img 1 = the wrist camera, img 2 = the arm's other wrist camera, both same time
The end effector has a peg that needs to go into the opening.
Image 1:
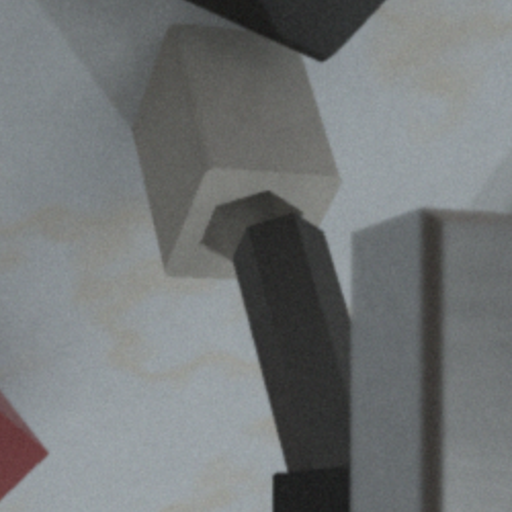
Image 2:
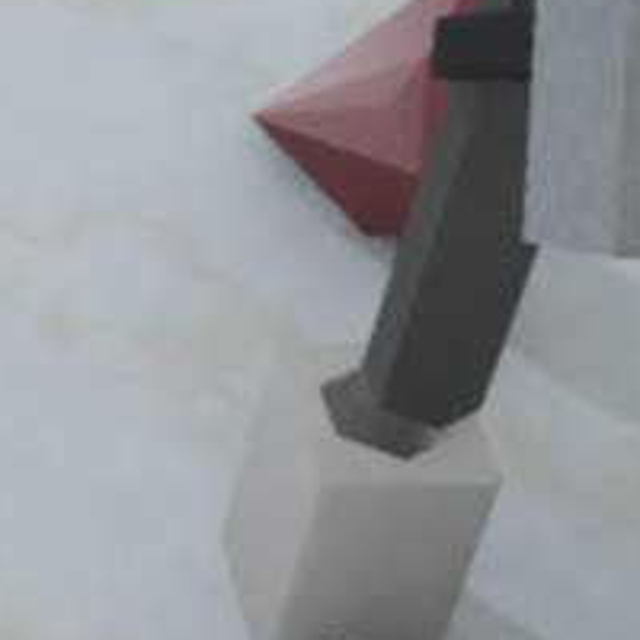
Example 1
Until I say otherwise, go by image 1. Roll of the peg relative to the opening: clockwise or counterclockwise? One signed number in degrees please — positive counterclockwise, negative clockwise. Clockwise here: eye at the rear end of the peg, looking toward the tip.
0.0

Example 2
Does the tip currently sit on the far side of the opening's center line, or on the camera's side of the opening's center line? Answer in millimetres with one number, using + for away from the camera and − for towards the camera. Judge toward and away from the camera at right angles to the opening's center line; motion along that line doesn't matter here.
-4.7

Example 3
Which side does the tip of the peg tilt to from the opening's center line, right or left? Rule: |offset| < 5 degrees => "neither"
neither
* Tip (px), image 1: (277,245)
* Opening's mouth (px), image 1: (251,228)
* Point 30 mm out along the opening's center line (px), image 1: (301,411)
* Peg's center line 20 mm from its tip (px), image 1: (312,370)
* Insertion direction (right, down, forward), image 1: [-0.18, -0.84, 0.52]
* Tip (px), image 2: (421,387)
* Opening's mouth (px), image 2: (386,410)
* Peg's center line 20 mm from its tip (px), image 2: (477,220)
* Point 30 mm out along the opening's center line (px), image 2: (466,165)
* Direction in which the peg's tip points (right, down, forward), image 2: [-0.23, 0.84, 0.50]
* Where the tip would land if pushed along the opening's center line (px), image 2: (400,448)
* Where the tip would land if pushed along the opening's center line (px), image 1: (265,199)

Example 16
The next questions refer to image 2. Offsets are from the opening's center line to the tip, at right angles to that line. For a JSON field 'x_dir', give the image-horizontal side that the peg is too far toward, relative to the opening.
right

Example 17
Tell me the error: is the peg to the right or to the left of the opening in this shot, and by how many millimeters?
To the right, 2.5 millimeters
